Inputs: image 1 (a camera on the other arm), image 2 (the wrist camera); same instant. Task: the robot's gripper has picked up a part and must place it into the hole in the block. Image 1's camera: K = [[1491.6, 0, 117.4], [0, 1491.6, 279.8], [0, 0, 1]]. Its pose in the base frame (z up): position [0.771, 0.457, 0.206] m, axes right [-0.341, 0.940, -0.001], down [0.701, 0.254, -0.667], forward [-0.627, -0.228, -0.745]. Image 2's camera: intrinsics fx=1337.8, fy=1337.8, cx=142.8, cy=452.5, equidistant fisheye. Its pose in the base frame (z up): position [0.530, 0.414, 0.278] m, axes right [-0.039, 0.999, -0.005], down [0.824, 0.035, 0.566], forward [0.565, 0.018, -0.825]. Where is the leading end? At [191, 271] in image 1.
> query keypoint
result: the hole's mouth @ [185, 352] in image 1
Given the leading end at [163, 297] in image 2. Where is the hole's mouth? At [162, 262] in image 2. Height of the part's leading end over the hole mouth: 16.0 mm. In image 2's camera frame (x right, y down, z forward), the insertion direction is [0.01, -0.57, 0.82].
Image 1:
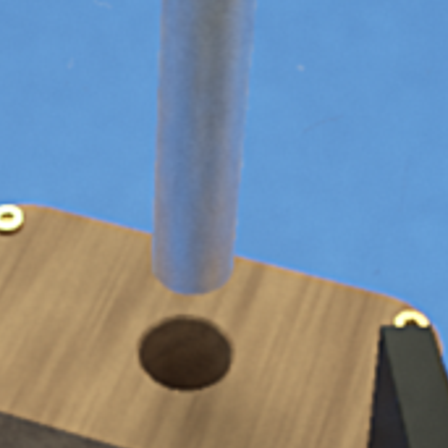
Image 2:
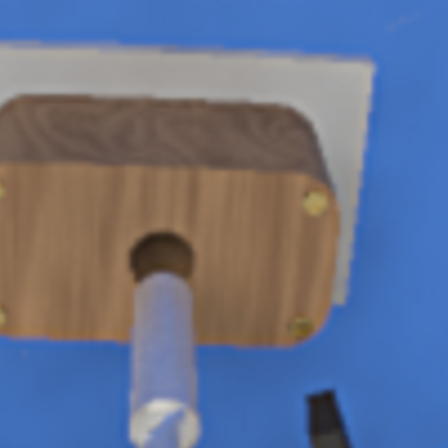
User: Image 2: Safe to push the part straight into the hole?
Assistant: No. Swing the part's rear end 2.5° further from the camera, pivoting on its leading end. Then slide it straight in.
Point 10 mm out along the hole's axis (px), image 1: [188, 305]
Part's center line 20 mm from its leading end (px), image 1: [198, 156]
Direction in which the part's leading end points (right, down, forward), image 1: [-0.01, 0.70, 0.72]
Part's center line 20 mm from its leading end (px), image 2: [163, 347]
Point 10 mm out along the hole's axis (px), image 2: [162, 285]
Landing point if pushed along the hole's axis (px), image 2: [162, 258]
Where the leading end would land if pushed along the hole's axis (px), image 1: [187, 348]
